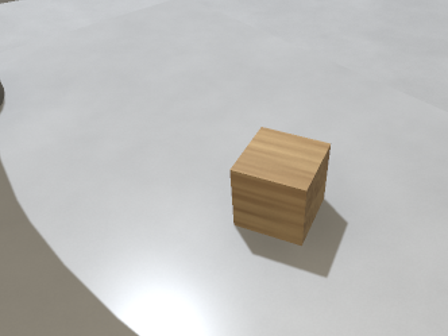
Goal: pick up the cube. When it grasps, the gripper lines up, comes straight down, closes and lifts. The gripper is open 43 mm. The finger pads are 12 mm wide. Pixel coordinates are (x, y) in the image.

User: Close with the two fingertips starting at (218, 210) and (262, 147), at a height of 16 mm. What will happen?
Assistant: It's held firmly, and lifts cleanly.
